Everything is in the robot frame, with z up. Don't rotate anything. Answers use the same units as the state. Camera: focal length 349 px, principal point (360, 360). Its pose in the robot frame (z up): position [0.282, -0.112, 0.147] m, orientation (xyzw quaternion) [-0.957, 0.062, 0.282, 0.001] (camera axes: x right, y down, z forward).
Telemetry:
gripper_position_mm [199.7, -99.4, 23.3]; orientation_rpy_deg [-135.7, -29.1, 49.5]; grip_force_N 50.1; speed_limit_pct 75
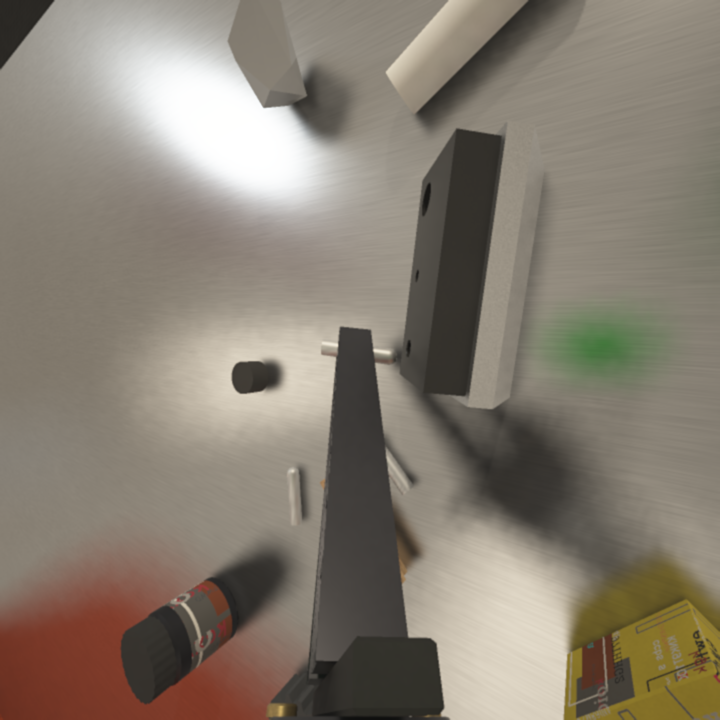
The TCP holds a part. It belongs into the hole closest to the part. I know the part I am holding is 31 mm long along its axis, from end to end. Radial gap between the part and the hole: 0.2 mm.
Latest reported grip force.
50.1 N
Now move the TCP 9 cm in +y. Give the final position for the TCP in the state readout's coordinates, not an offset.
[199.7, -9.4, 23.3]
